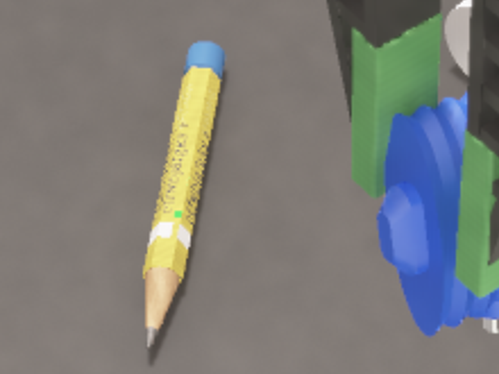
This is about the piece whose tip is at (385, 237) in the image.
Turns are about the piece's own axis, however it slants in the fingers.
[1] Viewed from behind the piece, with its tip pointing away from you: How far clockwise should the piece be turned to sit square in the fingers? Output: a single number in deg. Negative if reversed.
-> -26
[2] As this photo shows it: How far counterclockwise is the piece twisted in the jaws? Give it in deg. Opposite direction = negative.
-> +26
